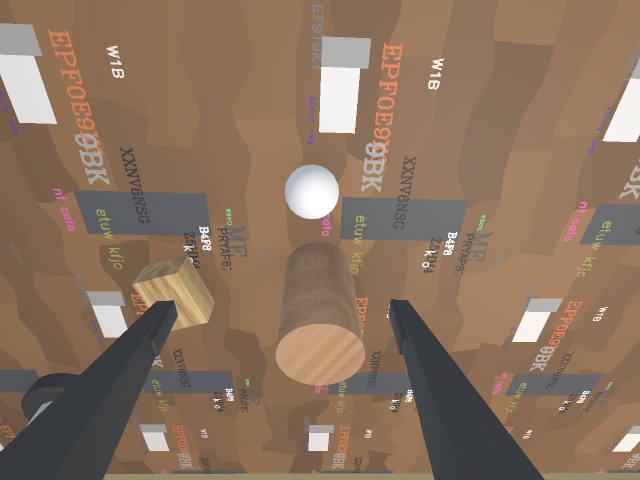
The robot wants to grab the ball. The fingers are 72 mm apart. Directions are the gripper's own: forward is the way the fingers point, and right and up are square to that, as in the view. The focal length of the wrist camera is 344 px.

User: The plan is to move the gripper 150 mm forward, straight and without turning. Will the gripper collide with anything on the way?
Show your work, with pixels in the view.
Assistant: Path of the gripper's tip: (283, 306) to (298, 164)
Height above the table: 160 mm to 9 mm
Nothing is in the way.
Answer: No.

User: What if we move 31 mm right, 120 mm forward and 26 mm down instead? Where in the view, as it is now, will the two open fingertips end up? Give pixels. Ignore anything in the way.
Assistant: (290, 216) and (396, 216)

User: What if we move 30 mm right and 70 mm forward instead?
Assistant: (282, 214) and (421, 214)
